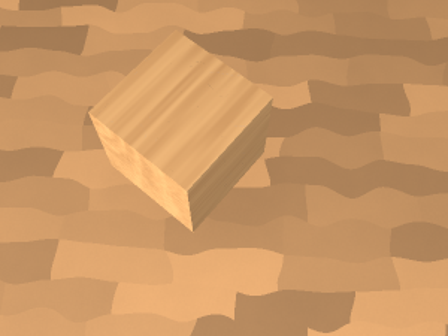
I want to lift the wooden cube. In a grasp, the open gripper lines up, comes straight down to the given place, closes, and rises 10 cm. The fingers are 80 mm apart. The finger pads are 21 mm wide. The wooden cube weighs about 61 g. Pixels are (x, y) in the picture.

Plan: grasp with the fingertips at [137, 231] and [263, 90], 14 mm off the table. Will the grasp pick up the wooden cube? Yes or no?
Yes
